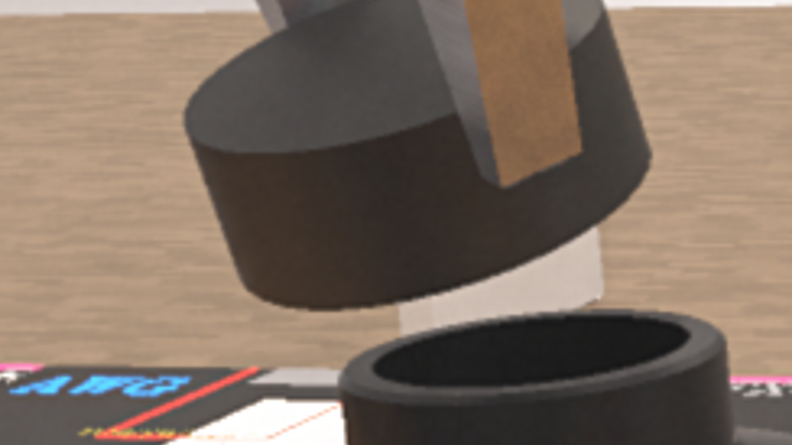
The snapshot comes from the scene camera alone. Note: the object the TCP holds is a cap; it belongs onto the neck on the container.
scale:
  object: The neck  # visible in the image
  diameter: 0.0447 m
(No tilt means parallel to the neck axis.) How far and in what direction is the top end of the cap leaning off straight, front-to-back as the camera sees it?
11° toward the camera
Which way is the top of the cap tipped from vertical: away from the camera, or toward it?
toward
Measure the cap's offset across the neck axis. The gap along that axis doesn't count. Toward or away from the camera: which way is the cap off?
Away from the camera
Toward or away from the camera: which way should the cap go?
Toward the camera
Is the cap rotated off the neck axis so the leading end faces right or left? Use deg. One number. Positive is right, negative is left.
11
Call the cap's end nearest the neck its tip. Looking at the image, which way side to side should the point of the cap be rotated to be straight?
Left
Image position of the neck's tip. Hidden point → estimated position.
x=532, y=350
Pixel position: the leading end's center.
x=446, y=212
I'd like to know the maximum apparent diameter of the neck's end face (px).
374 px
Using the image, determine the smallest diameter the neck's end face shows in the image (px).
77 px
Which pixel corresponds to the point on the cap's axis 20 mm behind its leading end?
x=395, y=59
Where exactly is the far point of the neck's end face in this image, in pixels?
x=527, y=313
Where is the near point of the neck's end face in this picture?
x=538, y=390
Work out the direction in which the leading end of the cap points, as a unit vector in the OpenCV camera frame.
[0.21, 0.88, 0.42]
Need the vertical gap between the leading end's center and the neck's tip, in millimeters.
14 mm
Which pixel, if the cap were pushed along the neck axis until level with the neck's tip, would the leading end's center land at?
x=459, y=328
